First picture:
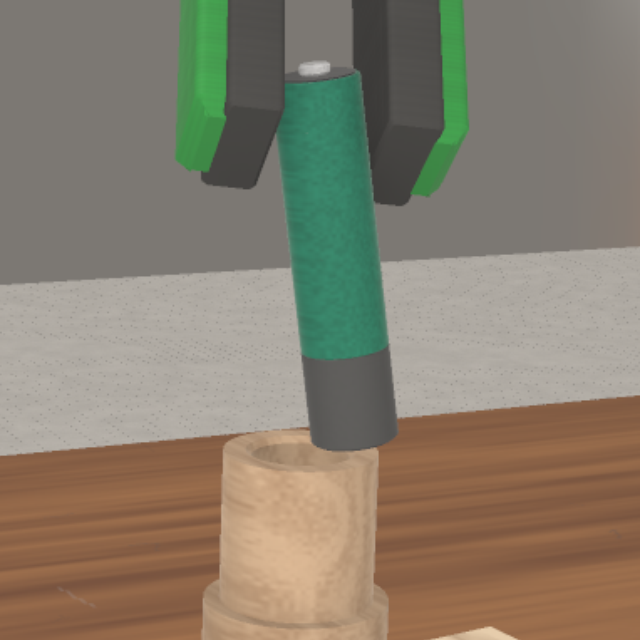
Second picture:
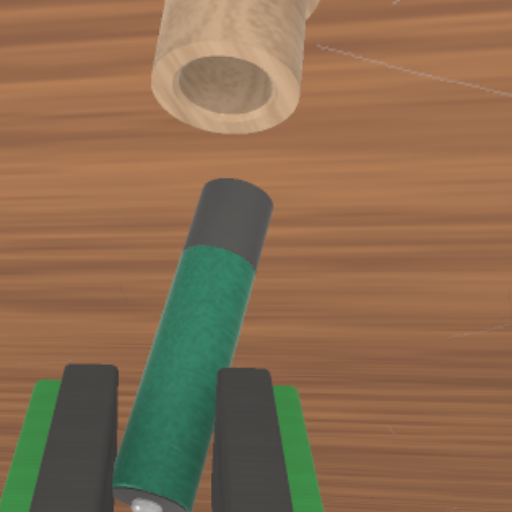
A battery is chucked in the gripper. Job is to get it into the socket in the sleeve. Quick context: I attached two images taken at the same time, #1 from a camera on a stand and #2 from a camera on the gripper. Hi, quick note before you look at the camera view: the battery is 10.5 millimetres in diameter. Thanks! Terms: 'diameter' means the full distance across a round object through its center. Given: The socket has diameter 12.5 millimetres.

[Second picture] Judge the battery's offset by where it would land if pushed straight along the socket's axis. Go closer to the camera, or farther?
Closer.
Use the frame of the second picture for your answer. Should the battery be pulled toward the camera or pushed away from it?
pulled
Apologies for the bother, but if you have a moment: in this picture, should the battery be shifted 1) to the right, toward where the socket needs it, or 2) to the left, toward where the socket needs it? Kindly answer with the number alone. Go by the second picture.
2
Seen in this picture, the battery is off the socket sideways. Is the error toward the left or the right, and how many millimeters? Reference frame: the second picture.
Toward the right, 3.6 mm
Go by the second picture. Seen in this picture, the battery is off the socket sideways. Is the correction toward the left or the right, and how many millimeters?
Toward the left, 3.6 mm
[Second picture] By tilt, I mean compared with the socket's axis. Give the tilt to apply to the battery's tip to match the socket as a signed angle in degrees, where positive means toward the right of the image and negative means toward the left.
-8°
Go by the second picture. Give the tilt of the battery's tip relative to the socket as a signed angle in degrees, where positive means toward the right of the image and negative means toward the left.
+8°
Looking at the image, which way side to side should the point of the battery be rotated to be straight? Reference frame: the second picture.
Left
